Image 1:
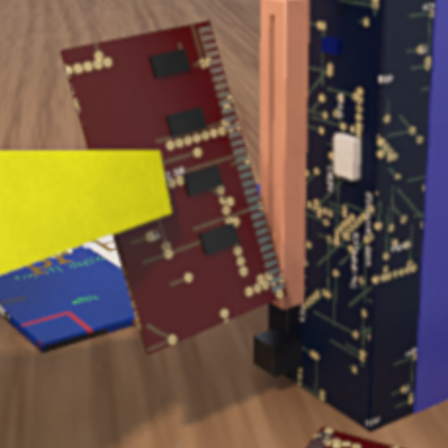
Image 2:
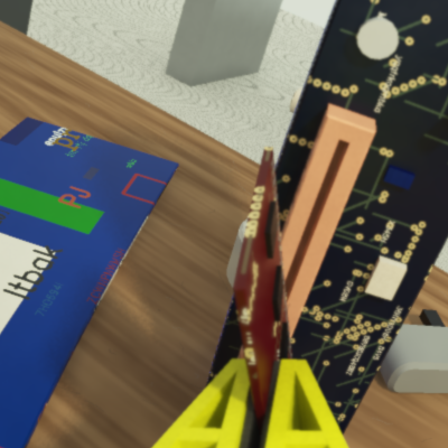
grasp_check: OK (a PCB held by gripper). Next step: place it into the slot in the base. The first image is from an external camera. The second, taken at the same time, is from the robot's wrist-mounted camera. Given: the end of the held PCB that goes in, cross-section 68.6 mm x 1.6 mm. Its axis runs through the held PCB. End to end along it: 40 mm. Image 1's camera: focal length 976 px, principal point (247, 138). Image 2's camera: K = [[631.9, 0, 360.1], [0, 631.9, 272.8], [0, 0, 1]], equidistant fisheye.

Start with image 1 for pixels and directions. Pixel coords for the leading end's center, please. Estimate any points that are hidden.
(247, 158)

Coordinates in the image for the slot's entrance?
(271, 156)

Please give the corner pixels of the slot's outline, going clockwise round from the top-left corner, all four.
(269, 17), (275, 18), (272, 287), (267, 284)

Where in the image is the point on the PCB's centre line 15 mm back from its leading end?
(197, 173)

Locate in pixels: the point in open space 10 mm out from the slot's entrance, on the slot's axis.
(237, 163)

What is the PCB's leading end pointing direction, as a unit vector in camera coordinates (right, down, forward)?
[0.77, -0.23, 0.59]

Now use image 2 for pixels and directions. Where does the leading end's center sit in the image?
(282, 292)

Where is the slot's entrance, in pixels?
(290, 279)

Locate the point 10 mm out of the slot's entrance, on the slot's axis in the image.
(285, 306)

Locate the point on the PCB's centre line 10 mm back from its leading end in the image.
(278, 324)

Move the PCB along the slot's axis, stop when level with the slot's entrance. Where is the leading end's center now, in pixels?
(285, 276)

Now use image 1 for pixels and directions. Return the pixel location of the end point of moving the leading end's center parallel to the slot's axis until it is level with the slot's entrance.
(267, 154)

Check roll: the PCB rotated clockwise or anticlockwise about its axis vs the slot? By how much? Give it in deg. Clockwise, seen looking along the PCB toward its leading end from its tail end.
21 degrees anticlockwise

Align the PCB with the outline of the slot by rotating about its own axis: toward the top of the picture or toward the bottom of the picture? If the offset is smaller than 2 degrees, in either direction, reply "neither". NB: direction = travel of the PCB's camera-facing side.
down

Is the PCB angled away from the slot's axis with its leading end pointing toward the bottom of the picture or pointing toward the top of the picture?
up

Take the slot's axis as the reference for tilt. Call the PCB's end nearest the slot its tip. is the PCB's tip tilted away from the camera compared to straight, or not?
yes

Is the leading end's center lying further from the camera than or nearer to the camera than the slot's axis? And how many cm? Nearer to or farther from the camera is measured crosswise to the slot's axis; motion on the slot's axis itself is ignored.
0.11 cm further

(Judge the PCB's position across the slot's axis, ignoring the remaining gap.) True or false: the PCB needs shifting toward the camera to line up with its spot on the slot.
True
